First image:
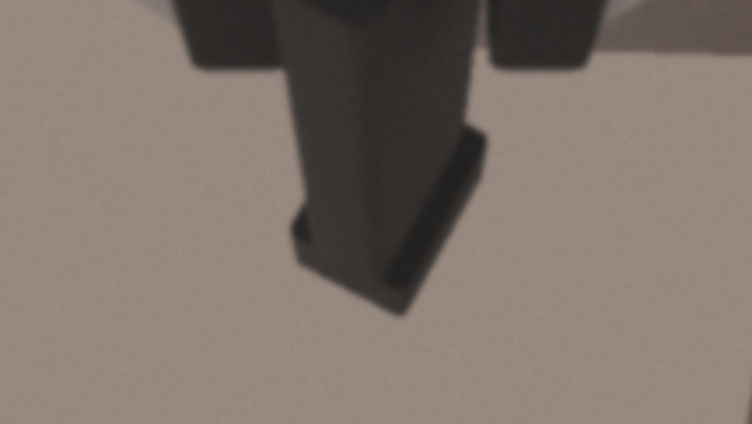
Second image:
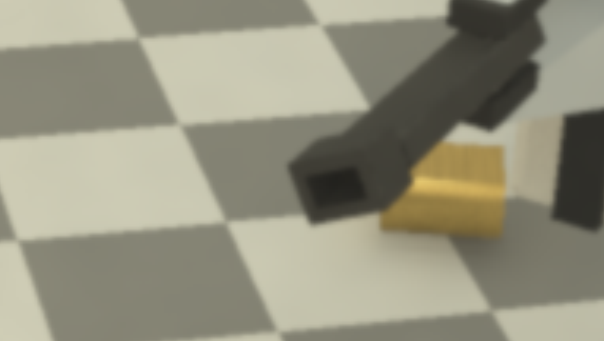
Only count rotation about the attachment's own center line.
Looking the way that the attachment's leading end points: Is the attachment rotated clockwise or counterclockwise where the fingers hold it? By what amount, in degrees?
28 deg clockwise
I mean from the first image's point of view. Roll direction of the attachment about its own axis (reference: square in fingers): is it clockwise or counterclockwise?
clockwise
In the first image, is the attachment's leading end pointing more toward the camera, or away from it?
away
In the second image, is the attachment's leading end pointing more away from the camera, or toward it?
toward
